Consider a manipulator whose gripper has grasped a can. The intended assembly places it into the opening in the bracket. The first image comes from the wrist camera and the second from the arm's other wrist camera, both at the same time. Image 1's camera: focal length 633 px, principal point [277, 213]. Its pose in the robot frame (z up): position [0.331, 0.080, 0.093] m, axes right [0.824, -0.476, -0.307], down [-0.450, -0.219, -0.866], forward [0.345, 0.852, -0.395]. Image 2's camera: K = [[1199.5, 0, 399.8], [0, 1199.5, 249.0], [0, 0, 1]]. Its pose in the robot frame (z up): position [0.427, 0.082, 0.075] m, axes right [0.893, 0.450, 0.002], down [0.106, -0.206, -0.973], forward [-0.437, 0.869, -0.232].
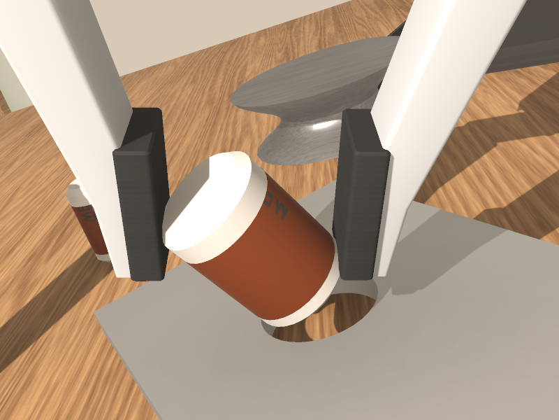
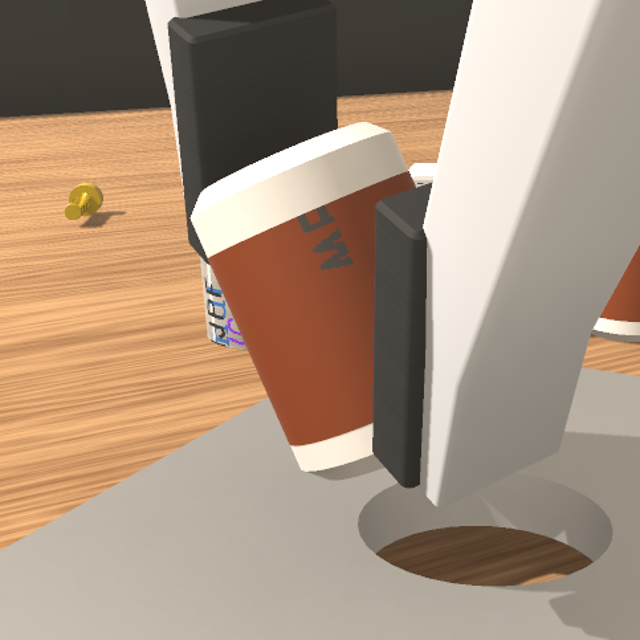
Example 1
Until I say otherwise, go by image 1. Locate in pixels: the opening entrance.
[318, 302]

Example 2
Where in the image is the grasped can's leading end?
[303, 283]

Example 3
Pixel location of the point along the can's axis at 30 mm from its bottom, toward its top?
[205, 199]

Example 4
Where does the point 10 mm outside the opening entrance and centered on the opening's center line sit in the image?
[306, 267]

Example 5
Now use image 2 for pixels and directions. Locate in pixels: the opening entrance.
[484, 522]

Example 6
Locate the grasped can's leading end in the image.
[407, 439]

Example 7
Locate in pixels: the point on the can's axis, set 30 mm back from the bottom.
[292, 177]

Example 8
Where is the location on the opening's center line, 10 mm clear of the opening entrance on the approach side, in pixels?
[486, 438]

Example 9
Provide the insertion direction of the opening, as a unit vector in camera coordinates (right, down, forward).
[0.00, 0.97, 0.23]

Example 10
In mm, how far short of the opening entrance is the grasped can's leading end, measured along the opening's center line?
12.0 mm

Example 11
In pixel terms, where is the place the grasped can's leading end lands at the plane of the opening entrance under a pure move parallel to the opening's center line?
[407, 544]

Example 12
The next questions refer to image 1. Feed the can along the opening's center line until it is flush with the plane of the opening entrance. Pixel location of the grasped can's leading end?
[319, 328]

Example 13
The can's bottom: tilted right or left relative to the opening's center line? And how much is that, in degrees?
right, 24 degrees

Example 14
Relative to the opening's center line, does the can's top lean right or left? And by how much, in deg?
left, 24 degrees

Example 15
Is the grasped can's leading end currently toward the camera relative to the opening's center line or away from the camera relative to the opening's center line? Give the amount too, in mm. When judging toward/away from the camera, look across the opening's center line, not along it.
toward, 10.1 mm

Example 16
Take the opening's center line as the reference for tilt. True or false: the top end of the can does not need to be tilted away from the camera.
False

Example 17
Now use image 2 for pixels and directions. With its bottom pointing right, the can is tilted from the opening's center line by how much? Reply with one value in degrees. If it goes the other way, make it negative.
+24
